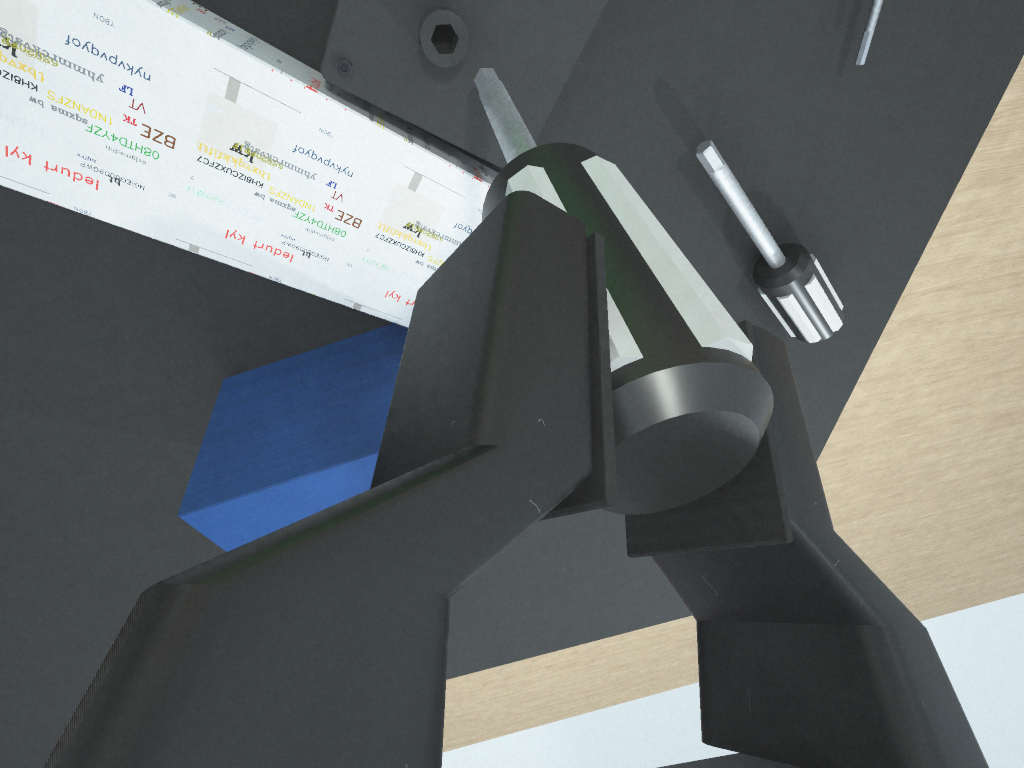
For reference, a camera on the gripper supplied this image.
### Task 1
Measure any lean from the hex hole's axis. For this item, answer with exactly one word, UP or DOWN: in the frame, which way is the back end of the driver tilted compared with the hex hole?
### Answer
DOWN

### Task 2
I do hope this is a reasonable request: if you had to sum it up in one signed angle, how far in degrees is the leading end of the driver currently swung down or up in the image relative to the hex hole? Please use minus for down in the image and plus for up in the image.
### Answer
+5°

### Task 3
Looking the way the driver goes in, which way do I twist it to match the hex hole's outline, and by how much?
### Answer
Counterclockwise, 5°

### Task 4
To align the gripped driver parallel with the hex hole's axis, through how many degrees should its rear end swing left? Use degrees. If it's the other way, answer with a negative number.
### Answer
-1

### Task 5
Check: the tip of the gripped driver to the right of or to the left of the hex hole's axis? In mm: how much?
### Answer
right, 10.2 mm

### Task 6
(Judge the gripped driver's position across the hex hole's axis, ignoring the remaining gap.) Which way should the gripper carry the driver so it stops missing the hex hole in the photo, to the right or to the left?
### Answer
It should carry it to the left.

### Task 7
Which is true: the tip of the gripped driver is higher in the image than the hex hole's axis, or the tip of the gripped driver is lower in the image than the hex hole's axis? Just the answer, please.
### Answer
lower

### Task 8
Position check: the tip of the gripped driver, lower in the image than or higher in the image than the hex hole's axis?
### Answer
lower
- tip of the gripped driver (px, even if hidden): (486, 80)
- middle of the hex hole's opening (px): (444, 39)
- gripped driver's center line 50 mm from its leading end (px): (523, 157)
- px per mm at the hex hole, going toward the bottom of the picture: 4.7

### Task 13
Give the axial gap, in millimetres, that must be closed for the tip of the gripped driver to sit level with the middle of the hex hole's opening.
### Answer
Unclear when looking along the axis: roughly 0 to 4 mm. A look from the side would settle it.
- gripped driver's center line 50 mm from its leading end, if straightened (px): (527, 134)
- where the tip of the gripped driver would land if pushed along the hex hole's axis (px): (485, 79)
